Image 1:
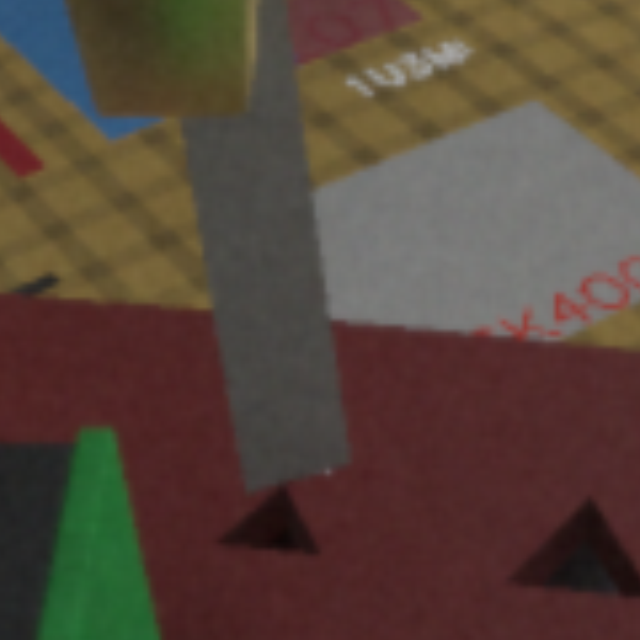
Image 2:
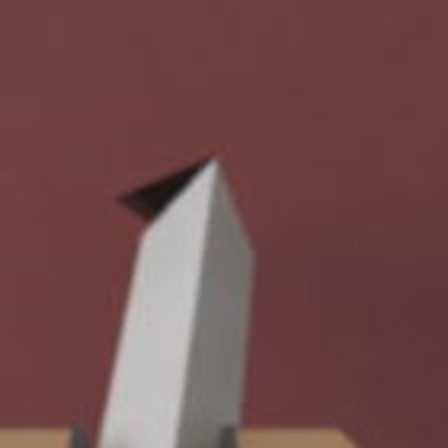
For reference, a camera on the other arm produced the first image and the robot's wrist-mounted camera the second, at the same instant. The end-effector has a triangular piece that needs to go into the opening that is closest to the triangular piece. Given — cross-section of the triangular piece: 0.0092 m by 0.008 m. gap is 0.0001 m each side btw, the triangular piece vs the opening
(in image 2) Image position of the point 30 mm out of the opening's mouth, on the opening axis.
(213, 332)
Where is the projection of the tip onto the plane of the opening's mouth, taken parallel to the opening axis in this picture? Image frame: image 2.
(193, 181)
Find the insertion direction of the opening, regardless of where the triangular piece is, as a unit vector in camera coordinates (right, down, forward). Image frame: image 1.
[-0.04, 0.64, 0.77]
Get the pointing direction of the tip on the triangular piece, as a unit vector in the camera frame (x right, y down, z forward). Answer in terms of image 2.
[0.08, -0.38, 0.92]
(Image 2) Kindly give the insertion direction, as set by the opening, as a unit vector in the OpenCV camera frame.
[-0.08, -0.28, 0.96]
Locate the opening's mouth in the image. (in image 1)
(273, 526)
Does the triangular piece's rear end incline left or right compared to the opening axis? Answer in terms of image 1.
left
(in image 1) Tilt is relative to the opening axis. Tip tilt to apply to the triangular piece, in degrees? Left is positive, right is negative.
+5°
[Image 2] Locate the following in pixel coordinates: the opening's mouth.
(176, 204)
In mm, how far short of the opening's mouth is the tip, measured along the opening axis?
9.2 mm
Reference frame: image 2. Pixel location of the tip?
(204, 215)
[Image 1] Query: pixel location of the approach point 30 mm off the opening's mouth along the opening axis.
(256, 264)
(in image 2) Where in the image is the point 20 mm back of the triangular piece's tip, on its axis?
(187, 328)
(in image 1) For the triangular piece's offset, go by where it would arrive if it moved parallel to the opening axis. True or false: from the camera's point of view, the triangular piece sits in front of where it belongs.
True
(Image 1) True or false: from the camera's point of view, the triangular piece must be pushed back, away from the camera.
True
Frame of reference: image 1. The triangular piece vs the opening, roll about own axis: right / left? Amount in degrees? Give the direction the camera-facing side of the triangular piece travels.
27° right
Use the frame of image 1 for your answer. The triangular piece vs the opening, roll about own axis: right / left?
right
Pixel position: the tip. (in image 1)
(290, 465)
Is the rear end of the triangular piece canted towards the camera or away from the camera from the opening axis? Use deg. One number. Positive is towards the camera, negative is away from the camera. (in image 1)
-10
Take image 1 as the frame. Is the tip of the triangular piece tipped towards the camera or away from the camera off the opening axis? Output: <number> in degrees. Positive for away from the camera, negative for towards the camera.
-10
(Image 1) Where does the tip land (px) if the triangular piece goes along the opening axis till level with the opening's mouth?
(294, 539)
